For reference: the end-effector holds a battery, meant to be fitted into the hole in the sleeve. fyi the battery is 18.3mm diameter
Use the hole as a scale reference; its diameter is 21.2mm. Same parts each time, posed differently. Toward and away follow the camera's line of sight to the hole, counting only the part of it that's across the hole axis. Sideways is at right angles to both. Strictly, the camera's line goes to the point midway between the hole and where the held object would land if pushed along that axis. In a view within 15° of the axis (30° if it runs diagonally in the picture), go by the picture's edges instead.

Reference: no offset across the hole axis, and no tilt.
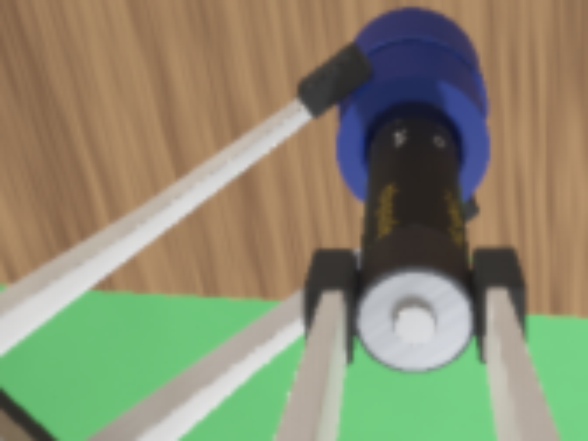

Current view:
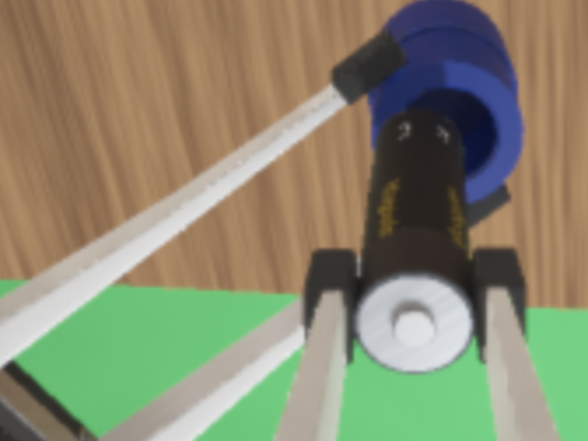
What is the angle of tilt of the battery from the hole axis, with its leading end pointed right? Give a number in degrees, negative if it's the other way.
1

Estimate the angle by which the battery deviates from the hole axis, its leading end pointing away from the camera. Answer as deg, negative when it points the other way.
-2
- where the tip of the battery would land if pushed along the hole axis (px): (418, 137)
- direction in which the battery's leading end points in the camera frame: [0.00, -0.44, 0.90]
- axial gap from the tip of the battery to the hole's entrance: 6.5 mm

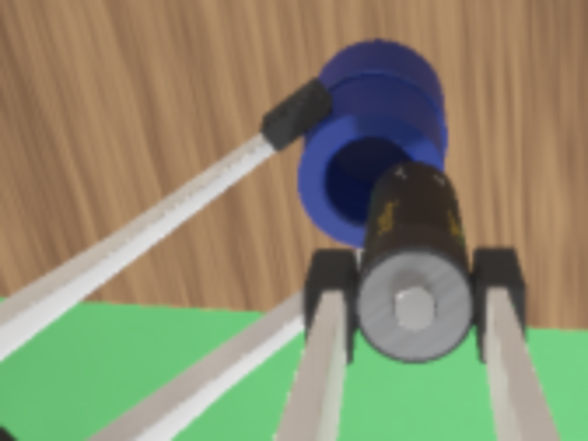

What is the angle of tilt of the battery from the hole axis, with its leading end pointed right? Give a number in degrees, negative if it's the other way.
1

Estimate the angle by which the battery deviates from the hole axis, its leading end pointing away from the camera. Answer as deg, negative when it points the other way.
11
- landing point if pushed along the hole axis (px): (413, 183)
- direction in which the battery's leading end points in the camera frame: [-0.01, -0.22, 0.97]
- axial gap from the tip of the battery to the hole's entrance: 10.5 mm

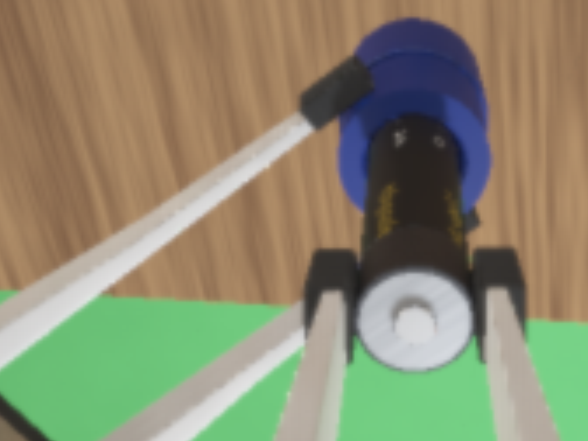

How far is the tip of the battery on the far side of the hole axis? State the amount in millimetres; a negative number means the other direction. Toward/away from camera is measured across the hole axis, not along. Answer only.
-2.7

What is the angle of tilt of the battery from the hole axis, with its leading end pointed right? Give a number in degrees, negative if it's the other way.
0

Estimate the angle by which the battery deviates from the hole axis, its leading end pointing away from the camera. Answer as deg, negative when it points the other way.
0
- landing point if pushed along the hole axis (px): (413, 150)
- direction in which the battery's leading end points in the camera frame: [-0.01, -0.40, 0.91]
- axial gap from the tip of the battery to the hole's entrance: 4.1 mm

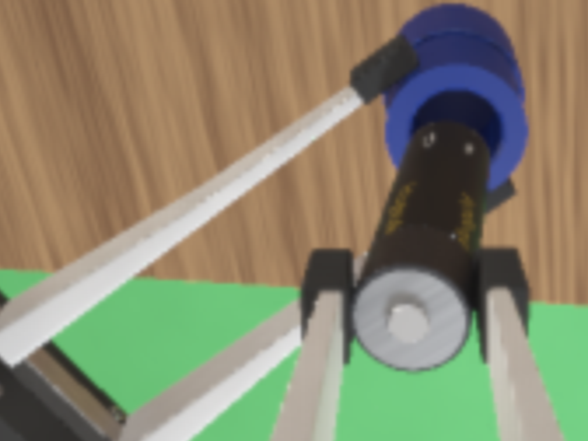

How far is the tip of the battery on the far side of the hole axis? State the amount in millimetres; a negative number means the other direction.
-2.0

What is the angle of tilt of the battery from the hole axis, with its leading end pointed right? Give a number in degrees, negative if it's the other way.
6

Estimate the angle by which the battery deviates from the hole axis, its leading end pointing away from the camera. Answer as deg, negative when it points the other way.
1
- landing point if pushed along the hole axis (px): (445, 126)
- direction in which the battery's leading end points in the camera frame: [0.11, -0.39, 0.92]
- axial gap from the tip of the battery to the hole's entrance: 22.0 mm

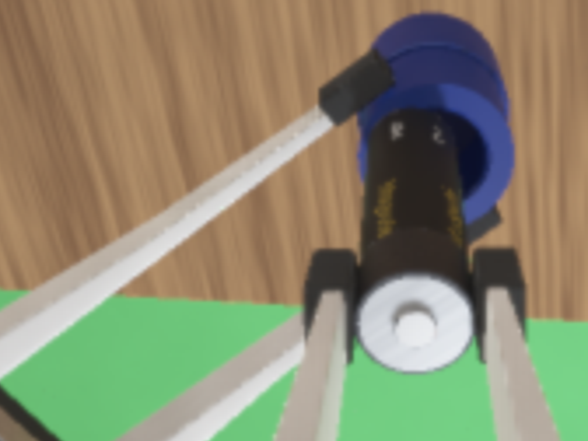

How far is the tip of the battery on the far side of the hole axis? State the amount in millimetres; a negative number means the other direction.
-2.9

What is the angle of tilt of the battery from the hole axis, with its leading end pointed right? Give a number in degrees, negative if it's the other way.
0

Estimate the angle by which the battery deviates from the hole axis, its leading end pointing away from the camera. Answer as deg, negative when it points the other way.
-3
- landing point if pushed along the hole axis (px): (411, 147)
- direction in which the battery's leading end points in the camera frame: [-0.02, -0.44, 0.90]
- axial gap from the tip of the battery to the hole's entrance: 0.5 mm

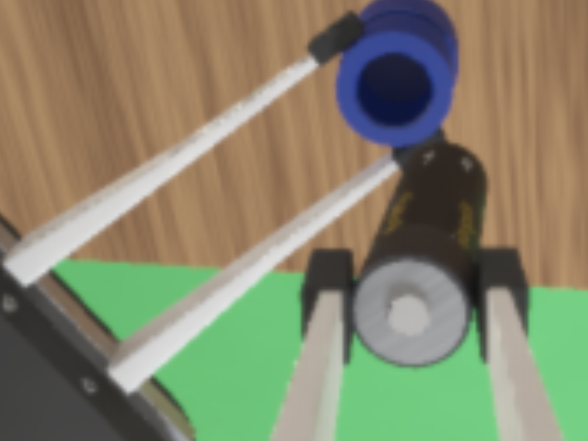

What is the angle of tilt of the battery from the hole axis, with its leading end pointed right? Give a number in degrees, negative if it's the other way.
4

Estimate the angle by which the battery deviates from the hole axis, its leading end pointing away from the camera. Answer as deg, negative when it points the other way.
3
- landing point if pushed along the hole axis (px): (447, 92)
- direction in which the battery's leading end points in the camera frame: [0.10, -0.30, 0.95]

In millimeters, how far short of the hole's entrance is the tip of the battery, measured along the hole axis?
Can't tell exactly from this far: roughly 59 to 87 mm. A closer look would settle it.

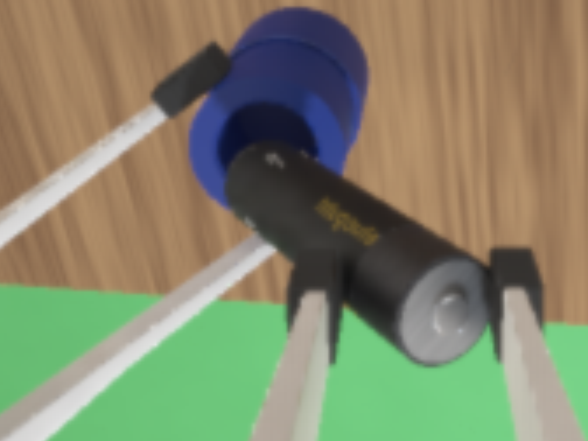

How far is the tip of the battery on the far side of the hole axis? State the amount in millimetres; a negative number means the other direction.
2.1

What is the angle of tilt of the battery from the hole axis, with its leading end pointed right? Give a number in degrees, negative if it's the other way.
-29

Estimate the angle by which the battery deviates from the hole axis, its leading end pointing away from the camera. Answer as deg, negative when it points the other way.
18
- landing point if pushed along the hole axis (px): (274, 164)
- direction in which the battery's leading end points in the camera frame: [-0.54, -0.30, 0.78]
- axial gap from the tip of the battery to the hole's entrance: 9.7 mm
